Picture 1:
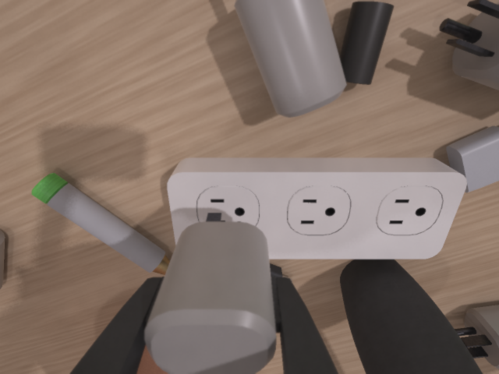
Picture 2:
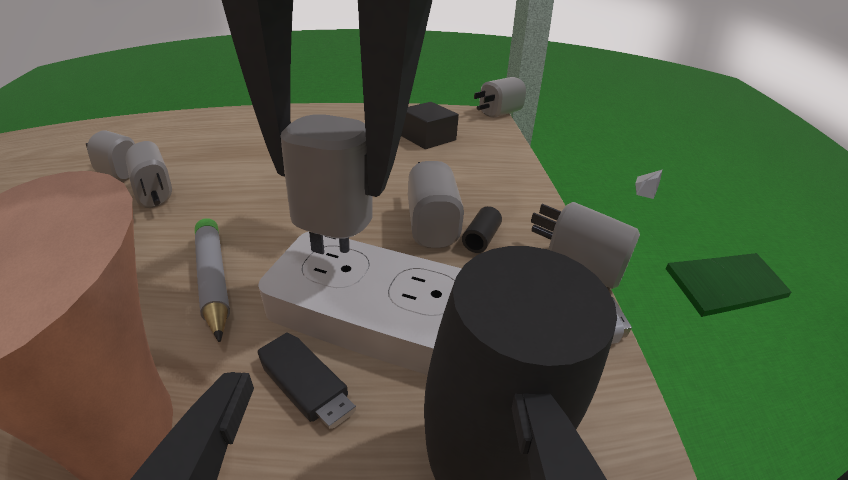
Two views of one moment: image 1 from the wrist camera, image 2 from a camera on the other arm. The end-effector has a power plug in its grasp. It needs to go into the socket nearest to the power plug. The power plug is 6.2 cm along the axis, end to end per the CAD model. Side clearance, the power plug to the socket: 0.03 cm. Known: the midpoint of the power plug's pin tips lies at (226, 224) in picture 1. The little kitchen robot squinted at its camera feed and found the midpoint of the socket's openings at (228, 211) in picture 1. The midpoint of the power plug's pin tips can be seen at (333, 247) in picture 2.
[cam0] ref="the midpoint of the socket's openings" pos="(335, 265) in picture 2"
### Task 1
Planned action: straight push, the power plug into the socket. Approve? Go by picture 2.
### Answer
Yes. It's lined up and straight, so slide it straight in.
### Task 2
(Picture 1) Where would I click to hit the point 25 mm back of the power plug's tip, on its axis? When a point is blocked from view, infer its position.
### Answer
(221, 261)
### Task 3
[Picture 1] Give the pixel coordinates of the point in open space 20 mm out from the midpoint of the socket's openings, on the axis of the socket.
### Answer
(225, 235)
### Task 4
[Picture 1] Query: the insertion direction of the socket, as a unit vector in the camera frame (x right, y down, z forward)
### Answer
[0.00, -0.45, 0.89]
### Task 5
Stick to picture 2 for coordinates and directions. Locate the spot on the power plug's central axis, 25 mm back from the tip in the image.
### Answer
(330, 203)
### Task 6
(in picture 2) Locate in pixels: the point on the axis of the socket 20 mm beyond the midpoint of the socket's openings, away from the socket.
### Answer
(332, 232)
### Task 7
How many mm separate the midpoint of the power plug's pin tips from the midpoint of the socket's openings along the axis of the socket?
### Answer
11.4 mm
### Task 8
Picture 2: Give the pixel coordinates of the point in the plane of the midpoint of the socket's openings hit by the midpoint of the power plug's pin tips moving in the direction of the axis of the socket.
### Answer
(335, 265)
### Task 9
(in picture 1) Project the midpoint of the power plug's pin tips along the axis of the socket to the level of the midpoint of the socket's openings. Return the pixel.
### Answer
(228, 212)
